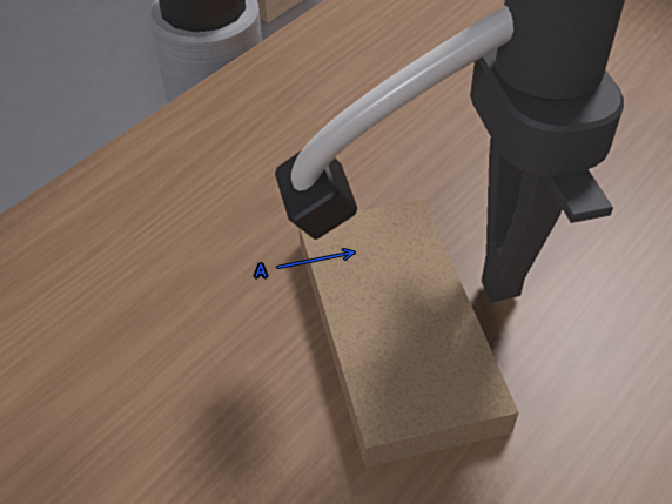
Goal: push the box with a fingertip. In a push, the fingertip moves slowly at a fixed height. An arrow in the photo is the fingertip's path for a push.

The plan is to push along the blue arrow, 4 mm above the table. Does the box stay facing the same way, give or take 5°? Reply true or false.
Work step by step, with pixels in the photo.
The push goes from (277, 267) to (353, 252).
In the photo, it goes mostly right.
The center of mass is at (397, 319). Projected to the push's height, it's at (397, 326).
The push's line passes above the center of mass.
Pushing right, above the center of mass, turns it clockwise.
Answer: false
